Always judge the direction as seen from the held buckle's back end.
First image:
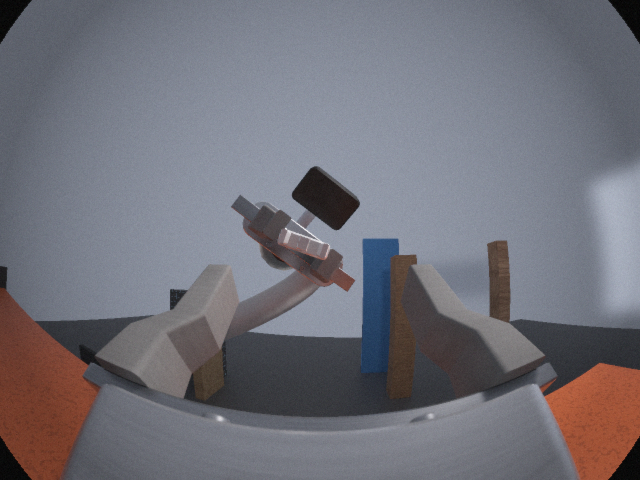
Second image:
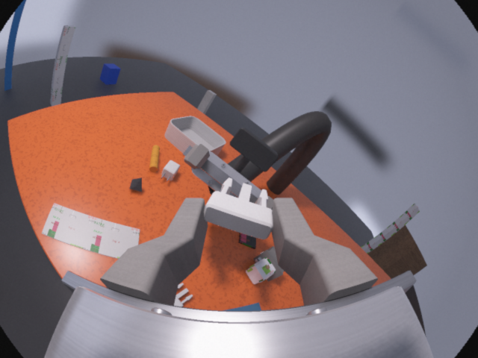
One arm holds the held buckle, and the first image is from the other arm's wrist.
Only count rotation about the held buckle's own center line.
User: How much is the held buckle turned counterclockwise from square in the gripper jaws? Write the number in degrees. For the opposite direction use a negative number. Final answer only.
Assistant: -17
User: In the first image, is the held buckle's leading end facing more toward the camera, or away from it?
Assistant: toward
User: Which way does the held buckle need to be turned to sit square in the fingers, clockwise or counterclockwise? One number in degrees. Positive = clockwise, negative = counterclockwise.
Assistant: -17
